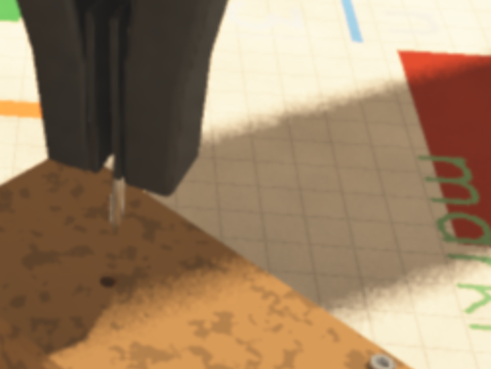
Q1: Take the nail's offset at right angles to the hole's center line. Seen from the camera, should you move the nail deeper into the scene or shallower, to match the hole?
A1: Shallower

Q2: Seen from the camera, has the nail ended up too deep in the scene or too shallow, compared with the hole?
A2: Too deep
